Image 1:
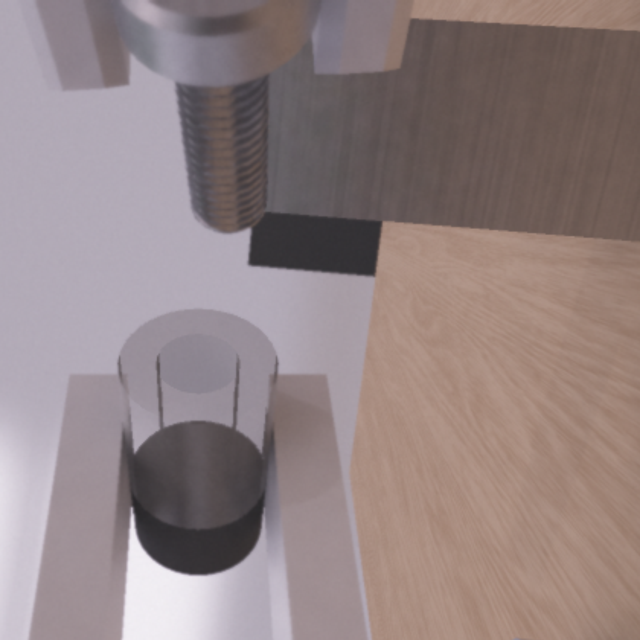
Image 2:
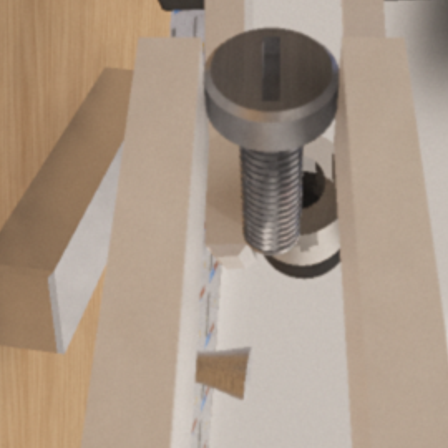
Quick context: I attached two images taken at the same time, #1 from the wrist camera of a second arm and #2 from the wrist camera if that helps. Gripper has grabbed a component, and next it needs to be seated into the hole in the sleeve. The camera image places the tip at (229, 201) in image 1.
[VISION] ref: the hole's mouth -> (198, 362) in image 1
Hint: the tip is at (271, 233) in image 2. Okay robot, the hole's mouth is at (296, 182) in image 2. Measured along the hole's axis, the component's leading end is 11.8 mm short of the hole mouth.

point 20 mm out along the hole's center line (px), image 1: (198, 197)
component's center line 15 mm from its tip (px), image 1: (223, 98)
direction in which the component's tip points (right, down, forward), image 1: [0.07, 0.30, 0.95]
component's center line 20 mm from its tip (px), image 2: (271, 133)
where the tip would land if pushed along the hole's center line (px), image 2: (277, 254)
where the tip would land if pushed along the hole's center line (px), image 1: (226, 292)
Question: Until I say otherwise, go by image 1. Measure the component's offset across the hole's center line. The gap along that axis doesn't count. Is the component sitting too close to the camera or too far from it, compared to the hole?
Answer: Too far
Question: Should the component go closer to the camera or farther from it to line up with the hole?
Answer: Closer
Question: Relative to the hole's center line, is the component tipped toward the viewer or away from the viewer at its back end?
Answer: toward
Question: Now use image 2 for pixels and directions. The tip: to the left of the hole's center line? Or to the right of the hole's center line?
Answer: left
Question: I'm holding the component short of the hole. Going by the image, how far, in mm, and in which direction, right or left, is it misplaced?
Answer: 5.0 mm, left
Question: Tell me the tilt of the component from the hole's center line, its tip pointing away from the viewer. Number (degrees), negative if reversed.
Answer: -20
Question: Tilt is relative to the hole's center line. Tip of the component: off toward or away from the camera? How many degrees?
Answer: Toward, 20°
